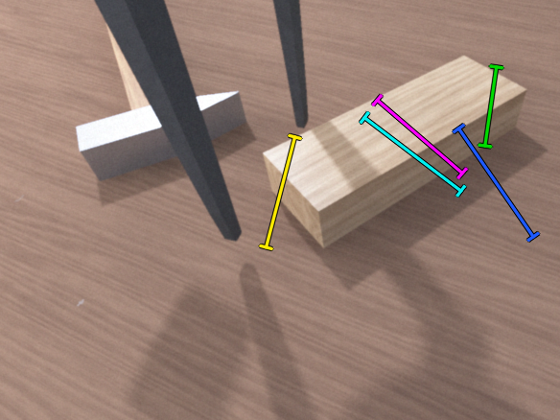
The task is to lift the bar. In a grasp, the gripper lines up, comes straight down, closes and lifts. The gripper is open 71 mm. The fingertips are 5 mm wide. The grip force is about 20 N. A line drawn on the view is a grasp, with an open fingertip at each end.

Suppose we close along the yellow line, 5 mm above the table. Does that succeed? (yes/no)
no
